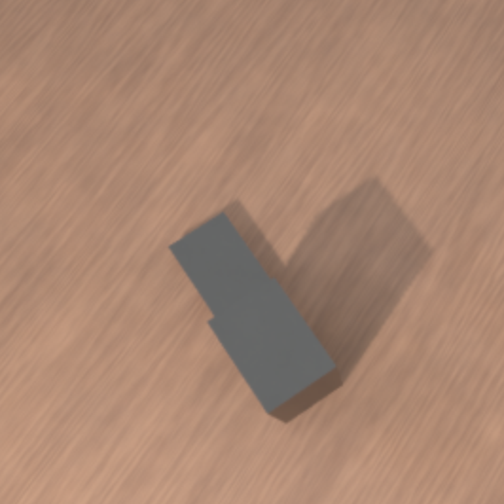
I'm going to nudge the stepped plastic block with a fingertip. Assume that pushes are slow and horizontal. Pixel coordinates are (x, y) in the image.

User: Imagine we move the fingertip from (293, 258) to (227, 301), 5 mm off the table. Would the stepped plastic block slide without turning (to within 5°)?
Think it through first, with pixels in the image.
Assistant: In the image, it goes mostly left.
The center of mass is at (271, 341). Projected to the push's height, it's at (277, 349).
The push's line passes above the center of mass.
Pushing left, above the center of mass, turns it counterclockwise.
Answer: No
